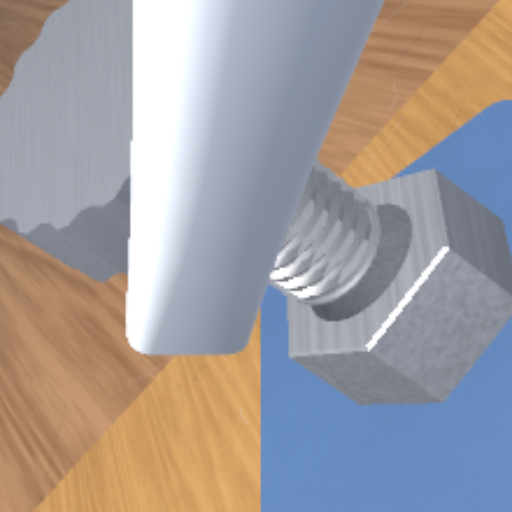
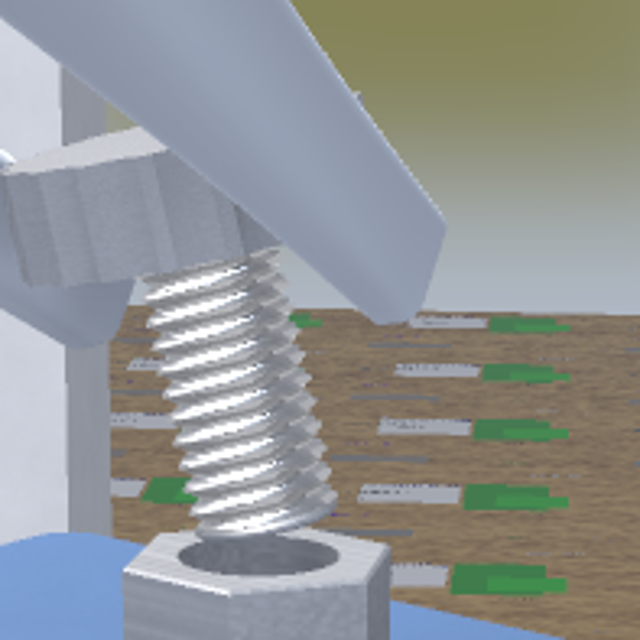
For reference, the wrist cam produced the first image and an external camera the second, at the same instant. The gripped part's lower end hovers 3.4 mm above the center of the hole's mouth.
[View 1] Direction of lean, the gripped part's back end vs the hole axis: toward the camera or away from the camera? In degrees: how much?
toward, 12.5 deg

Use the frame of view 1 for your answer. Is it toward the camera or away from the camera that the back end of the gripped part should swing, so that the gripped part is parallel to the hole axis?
away

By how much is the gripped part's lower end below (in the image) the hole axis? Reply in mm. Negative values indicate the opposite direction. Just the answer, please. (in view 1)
0.9

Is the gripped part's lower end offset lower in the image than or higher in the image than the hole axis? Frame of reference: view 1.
lower

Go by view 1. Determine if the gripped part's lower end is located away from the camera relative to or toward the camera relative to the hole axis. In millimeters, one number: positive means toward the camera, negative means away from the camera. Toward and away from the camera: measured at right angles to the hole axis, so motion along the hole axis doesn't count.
-0.8

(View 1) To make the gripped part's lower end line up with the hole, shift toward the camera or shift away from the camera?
toward
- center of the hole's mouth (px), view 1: [358, 261]
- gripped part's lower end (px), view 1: [332, 251]
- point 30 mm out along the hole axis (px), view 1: [177, 130]
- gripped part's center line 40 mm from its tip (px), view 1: [109, 88]
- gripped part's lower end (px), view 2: [267, 522]
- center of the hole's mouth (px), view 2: [258, 555]
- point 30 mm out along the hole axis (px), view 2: [258, 275]
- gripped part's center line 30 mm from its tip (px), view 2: [205, 246]
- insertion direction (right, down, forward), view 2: [-0.01, 0.97, 0.25]
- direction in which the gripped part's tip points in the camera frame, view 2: [0.20, 0.95, 0.23]
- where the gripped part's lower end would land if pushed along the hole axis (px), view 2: [267, 553]
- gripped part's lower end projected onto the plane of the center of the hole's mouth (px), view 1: [351, 265]

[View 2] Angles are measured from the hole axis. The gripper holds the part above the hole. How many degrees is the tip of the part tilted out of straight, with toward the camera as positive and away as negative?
+1.9°

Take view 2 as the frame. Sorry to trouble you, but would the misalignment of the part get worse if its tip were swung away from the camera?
No
